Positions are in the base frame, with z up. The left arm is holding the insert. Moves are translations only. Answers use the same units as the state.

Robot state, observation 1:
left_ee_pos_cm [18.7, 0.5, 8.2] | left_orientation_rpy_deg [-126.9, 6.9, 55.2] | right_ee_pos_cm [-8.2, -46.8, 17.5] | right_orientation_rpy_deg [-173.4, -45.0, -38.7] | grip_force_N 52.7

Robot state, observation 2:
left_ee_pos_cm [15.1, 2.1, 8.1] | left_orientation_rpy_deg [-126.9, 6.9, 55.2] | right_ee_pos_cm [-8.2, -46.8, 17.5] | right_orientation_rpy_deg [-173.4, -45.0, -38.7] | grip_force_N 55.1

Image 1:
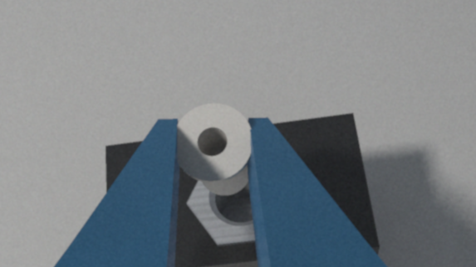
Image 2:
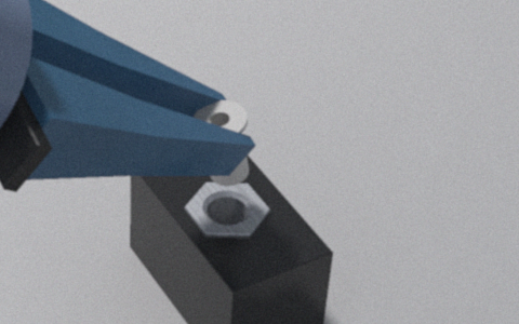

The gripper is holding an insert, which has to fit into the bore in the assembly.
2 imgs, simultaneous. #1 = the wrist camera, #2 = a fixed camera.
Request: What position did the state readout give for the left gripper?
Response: [15.1, 2.1, 8.1]
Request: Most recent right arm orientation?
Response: [-173.4, -45.0, -38.7]
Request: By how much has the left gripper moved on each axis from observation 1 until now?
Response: [-3.6, 1.6, -0.1]
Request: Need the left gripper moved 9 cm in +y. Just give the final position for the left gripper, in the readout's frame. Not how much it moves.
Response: [15.1, 11.1, 8.1]
